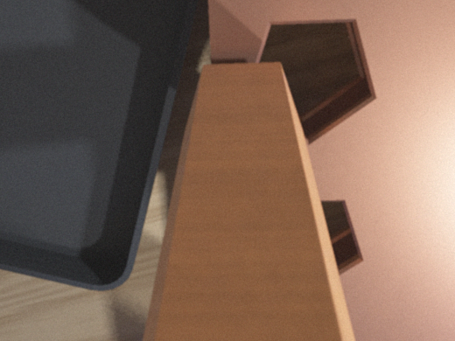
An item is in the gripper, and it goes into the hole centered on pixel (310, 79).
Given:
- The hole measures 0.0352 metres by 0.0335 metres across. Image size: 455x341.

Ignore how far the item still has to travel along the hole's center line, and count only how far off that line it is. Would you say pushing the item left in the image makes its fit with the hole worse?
Yes
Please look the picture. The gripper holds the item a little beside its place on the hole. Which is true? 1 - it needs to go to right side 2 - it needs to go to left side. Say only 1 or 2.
1
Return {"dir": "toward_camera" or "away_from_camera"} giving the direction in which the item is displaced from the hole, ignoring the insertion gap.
{"dir": "away_from_camera"}
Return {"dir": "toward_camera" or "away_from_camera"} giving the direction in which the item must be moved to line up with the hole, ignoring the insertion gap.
{"dir": "toward_camera"}
